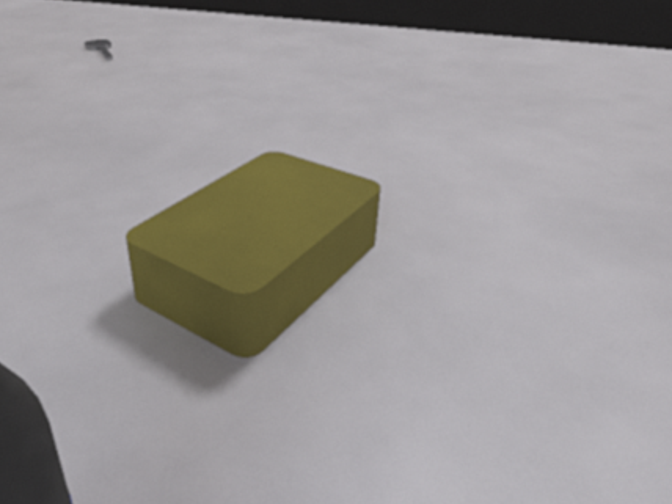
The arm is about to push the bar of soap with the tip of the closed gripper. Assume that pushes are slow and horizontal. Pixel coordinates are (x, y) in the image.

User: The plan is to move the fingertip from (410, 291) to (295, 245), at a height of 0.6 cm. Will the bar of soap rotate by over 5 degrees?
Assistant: Yes
